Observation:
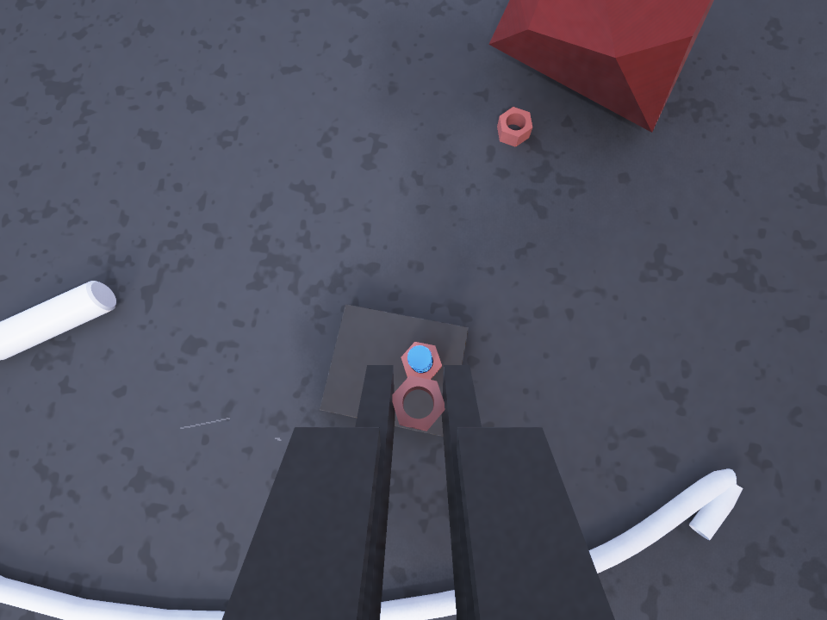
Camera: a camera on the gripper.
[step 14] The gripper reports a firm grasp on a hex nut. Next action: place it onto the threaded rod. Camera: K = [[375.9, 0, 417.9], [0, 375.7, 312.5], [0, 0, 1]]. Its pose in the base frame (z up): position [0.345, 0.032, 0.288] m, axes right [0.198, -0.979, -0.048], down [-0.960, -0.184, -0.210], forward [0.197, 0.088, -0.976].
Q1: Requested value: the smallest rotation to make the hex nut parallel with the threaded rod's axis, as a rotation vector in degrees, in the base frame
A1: [-1, -7, 0]
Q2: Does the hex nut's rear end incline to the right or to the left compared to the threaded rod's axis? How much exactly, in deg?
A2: right, 3 degrees
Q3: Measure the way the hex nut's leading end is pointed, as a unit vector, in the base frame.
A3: [-0.12, 0.02, -0.99]
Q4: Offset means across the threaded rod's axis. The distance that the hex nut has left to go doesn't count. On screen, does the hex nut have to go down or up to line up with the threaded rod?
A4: Up
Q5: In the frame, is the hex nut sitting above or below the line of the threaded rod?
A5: Below
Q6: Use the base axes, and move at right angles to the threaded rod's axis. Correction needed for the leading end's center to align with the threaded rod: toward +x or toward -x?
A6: +x
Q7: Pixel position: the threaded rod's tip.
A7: [419, 357]
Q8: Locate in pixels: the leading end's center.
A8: [418, 404]
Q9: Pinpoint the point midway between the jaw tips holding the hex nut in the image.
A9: [418, 390]
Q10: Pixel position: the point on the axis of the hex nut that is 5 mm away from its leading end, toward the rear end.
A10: [418, 403]
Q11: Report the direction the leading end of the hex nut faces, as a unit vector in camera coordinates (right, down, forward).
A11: [0.00, 0.32, 0.95]
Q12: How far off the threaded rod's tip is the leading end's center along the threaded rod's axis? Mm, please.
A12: Hard to tell from nearly end-on: about 4 to 17 mm. A look from the side would settle it.
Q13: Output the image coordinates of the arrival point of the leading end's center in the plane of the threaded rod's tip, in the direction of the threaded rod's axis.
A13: [420, 403]
